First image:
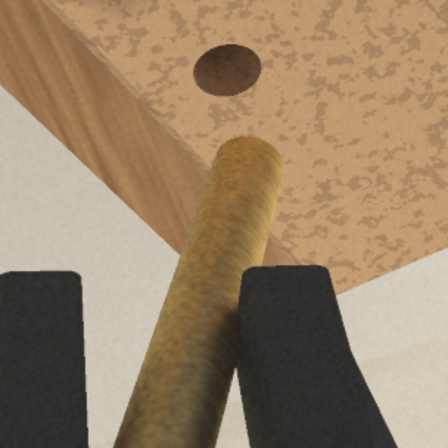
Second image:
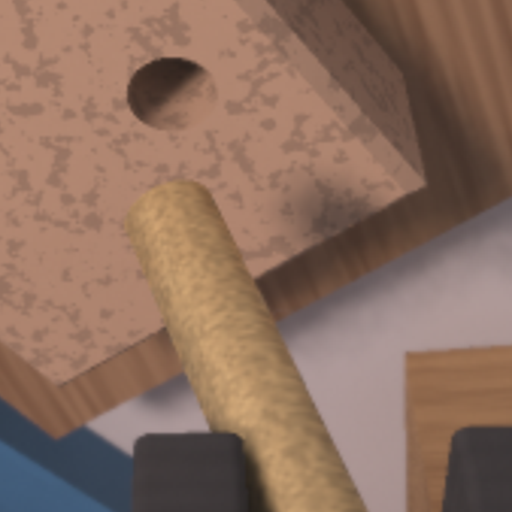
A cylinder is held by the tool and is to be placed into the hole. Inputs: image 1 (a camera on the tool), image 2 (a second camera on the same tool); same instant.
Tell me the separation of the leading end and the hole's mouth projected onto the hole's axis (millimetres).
18.9
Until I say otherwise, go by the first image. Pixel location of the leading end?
(249, 165)
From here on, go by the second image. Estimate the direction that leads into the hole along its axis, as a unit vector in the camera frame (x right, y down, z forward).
[0.01, -0.63, 0.77]
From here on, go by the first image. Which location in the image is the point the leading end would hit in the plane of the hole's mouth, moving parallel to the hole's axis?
(228, 70)
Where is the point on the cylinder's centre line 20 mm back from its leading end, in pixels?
(218, 266)
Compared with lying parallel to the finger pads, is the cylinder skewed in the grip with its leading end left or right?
Right
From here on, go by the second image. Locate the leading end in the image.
(168, 213)
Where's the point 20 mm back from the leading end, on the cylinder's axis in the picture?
(246, 383)
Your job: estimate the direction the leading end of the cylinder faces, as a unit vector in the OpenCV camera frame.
[-0.32, -0.69, 0.65]
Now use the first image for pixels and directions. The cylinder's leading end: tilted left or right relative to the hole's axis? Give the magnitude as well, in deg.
17° right
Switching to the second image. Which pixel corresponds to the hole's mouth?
(172, 95)
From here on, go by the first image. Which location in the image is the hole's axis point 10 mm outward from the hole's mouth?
(237, 118)
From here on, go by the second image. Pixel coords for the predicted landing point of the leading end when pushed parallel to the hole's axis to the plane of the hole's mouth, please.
(171, 95)
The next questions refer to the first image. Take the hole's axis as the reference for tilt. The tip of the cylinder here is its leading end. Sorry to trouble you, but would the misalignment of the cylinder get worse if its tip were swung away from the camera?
Yes
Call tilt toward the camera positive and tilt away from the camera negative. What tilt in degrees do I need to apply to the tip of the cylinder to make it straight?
+13°
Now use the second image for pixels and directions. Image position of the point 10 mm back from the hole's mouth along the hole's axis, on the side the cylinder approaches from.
(171, 154)
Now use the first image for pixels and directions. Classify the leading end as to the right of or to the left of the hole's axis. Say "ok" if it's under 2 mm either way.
ok
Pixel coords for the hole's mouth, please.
(227, 70)
